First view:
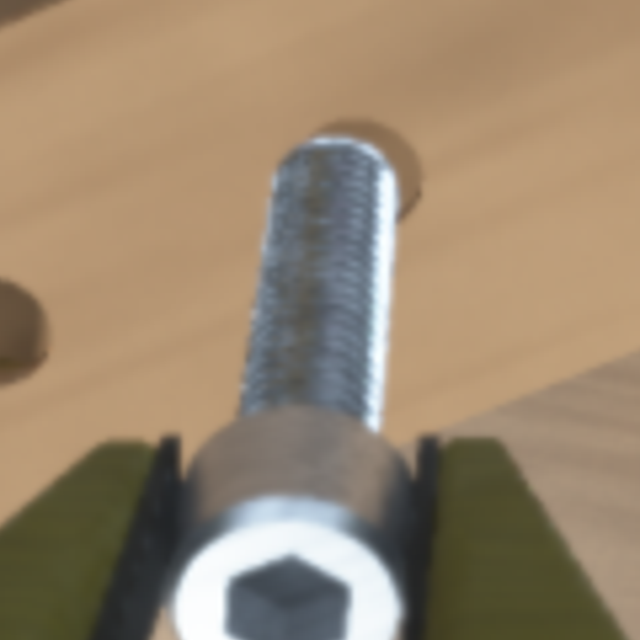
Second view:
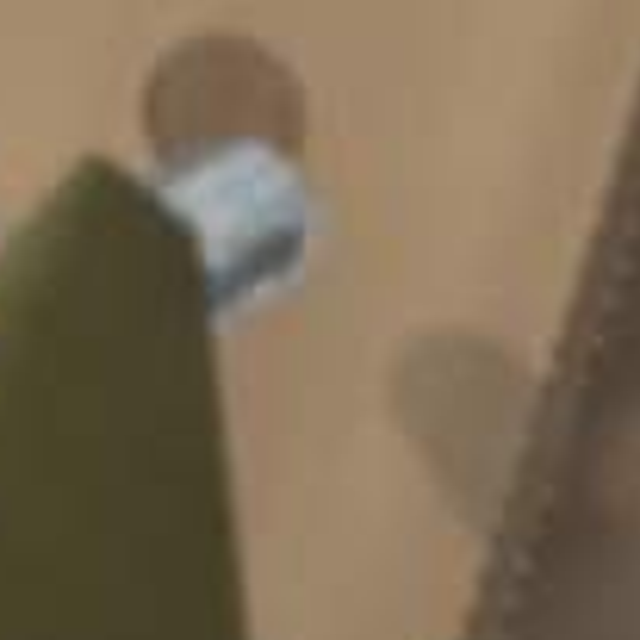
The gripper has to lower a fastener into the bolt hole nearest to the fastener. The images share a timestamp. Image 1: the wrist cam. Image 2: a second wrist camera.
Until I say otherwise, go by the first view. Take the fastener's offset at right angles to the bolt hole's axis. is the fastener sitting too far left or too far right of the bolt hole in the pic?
too far left
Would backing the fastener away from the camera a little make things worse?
No
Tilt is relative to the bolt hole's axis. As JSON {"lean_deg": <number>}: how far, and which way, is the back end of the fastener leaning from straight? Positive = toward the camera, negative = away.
{"lean_deg": -3}
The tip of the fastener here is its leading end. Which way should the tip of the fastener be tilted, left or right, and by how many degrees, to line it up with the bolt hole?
Right, 4 degrees
